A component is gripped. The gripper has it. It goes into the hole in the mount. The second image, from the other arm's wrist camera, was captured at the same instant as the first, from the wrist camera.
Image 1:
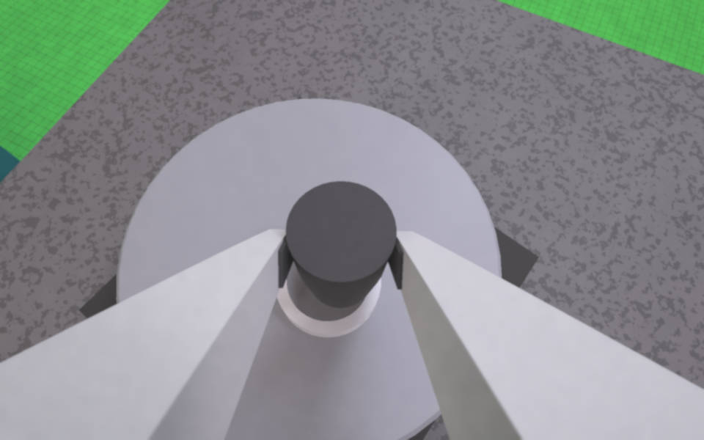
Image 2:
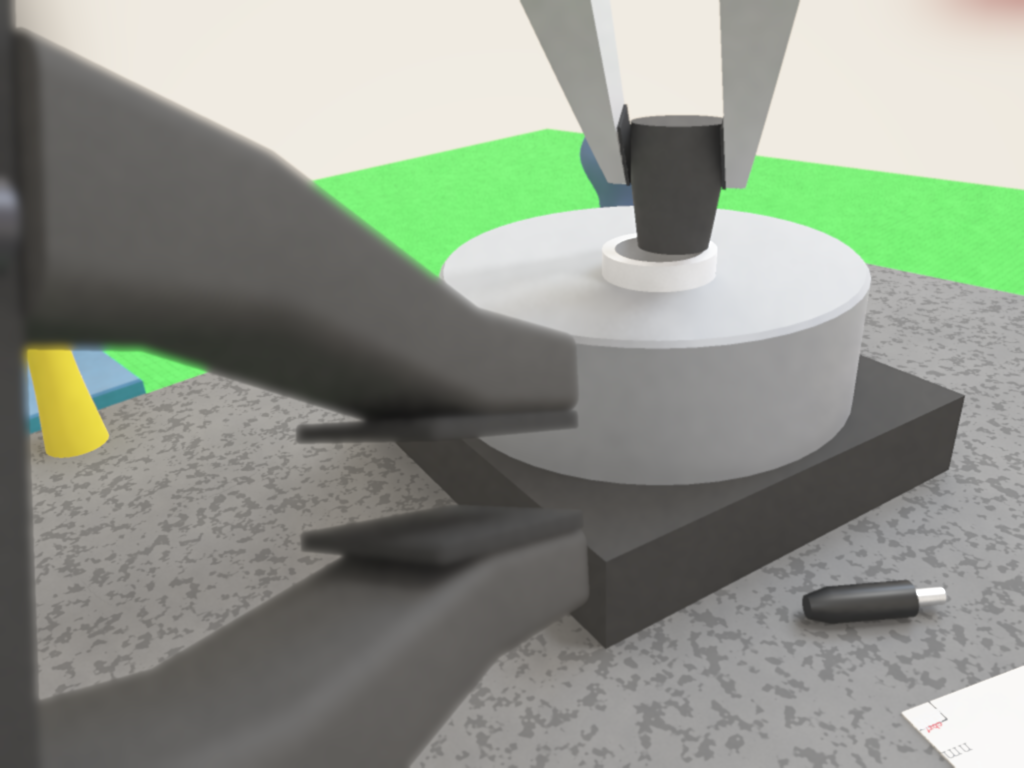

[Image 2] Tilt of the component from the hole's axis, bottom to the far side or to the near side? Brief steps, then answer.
If it were straight, the component would be seen about 73° from end-on
It's seen about 76° from end-on
Its top leans 76 - 73 = 3° to the far side, so its bottom points to the near side
Answer: Near side
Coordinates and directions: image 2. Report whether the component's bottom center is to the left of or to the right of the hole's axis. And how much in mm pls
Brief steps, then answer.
Bottom at x=672, y=245, hole at x=659, y=248
Gap along the axis ≈ 0.8 mm
Pushed straight in, it lands at x=672, y=247
Its miss has a component of 13.8 px right
Scale that way ≈ 2.78 px/mm
Offset = 13.8 / 2.78 = 5.0 mm
Answer: 5.0 mm right
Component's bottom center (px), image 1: x=340, y=276
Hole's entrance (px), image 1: x=328, y=279
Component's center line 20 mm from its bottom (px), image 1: x=340, y=257
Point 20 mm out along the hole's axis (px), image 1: x=326, y=264
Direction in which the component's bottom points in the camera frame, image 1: [-0.03, 0.44, 0.90]
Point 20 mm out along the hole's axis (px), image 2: x=660, y=193
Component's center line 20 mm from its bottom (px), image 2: x=676, y=190
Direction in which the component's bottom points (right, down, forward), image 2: [0.02, 0.91, 0.40]
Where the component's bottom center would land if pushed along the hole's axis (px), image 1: x=340, y=276
